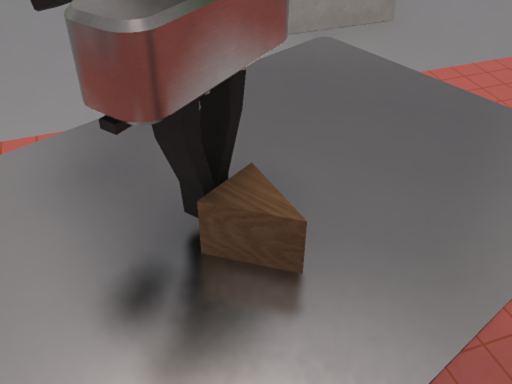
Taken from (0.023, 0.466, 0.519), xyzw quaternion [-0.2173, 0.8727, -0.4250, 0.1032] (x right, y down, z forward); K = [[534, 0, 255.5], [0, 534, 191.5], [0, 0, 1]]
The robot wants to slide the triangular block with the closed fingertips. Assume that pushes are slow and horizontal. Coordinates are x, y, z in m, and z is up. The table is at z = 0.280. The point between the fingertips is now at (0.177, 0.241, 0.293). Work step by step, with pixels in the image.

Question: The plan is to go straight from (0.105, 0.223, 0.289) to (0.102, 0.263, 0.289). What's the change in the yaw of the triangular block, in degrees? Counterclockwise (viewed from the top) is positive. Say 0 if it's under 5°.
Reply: Center of mass: (251, 220)
Path: (319, 230) to (297, 272)
Looking along the push, its line passes 0.038 m left of the center of mass.
Pushing on the left turns it clockwise.
Answer: -31
